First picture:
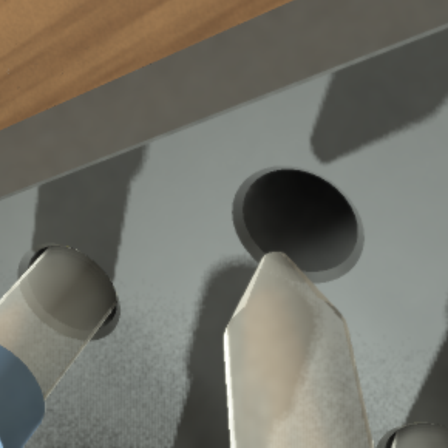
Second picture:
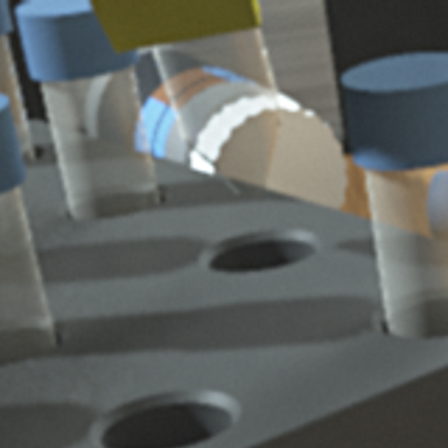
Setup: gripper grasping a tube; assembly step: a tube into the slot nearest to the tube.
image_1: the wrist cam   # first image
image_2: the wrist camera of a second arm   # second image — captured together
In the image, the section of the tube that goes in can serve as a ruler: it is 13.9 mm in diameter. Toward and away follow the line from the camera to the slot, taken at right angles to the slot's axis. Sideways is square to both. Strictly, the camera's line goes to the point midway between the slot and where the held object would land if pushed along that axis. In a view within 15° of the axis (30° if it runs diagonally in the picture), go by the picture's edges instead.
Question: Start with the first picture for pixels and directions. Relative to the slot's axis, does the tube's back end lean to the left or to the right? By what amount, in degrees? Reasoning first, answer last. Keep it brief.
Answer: Tip at (275, 262)
20 mm back along its center line: (293, 393)
If it were straight, that would be at (214, 371)
The difference has a component of 80.7 px to the right
At about 9.78 px/mm, that's 80.7 / 9.78 = 8.3 mm
Its back end leans asin(8.3 / 20) = 25° that way, so its tip points to the left
Answer: Right, 25°
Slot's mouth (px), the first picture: (296, 226)
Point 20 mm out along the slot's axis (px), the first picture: (242, 322)
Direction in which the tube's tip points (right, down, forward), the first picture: [-0.02, -0.52, 0.85]
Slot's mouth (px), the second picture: (260, 250)
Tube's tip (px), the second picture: (252, 191)
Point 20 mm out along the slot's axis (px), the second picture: (235, 110)
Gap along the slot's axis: 8.6 mm
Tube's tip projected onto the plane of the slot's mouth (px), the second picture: (262, 250)
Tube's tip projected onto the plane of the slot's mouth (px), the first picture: (296, 224)
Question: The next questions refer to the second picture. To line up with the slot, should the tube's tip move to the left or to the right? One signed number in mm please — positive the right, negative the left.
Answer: -0.3
